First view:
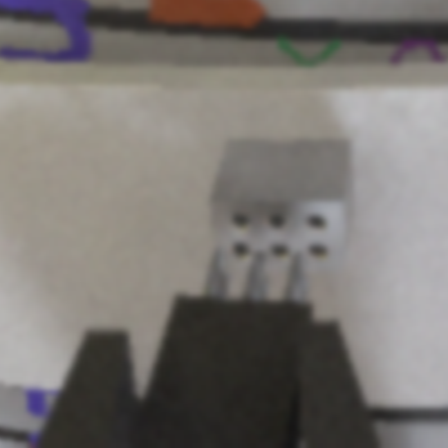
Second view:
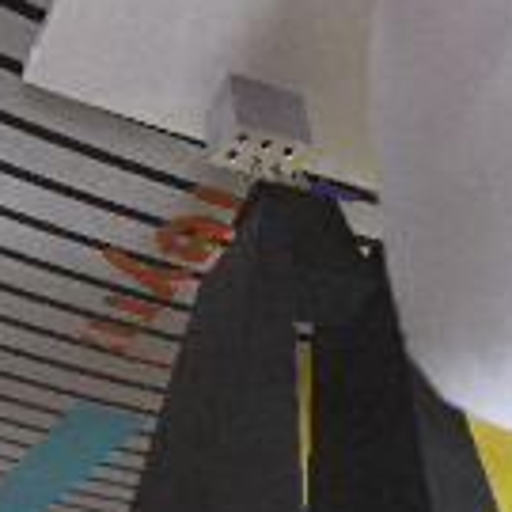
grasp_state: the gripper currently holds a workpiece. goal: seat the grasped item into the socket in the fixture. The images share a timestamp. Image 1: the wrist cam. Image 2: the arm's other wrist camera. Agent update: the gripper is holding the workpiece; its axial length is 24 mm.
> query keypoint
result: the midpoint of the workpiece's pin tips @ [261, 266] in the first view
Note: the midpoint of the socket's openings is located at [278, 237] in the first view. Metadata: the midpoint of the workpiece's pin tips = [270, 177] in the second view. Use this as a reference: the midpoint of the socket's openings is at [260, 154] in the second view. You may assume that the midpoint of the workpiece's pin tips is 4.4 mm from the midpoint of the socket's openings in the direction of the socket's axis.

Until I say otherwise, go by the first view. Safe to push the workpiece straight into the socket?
No. Tilt the workpiece's tail end 11° towards the camera, pivoting on its leading end. Move the workpiece 1 mm right. Then push it straight in.
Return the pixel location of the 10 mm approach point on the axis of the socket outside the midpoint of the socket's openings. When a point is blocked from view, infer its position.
[264, 304]
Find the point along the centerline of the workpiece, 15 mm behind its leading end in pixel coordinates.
[229, 395]
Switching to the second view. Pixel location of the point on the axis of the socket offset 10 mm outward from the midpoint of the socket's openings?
[268, 206]
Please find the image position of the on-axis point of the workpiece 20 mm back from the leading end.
[310, 275]
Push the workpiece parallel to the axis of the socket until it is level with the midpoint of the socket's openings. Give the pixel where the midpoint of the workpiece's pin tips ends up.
[267, 155]
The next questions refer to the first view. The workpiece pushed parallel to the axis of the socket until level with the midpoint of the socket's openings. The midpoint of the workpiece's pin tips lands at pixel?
[267, 238]
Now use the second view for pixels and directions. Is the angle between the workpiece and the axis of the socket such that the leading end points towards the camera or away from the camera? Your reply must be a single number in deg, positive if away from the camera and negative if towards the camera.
7
